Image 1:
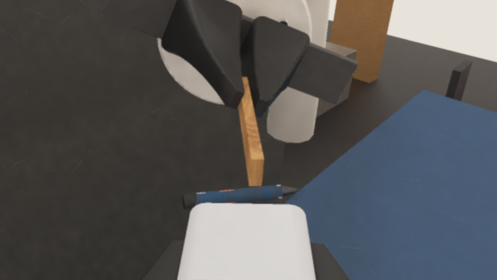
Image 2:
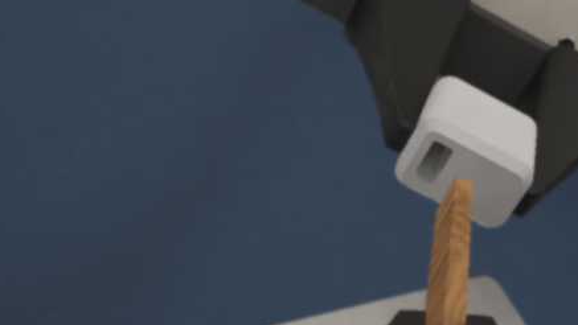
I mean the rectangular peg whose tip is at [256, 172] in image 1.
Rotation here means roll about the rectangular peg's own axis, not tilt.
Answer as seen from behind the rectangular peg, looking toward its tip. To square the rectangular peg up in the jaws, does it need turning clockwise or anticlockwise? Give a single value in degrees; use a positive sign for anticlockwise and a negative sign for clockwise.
+20.8

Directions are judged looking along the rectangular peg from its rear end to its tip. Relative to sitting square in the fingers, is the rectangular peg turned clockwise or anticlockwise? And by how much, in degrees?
clockwise, 20.8°
